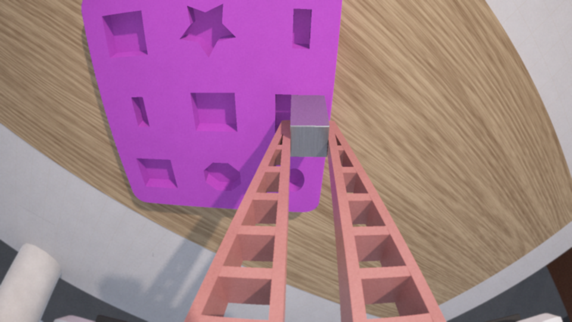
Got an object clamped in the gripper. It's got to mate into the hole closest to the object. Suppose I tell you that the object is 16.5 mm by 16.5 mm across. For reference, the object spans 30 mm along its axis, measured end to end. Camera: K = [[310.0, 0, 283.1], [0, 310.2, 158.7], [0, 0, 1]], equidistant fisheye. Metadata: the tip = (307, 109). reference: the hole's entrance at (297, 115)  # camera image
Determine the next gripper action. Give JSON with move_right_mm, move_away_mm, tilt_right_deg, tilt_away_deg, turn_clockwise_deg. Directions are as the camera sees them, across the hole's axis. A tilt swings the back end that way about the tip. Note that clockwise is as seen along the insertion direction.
{"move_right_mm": -5.2, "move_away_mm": 3.4, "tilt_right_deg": 0, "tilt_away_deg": 0, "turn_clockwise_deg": 2}
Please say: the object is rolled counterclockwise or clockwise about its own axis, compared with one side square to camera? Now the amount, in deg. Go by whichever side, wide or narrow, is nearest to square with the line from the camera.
Clockwise, 4°
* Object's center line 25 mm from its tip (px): (309, 136)
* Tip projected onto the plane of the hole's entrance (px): (307, 109)
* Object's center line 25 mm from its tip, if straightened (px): (309, 136)
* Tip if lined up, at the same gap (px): (297, 115)
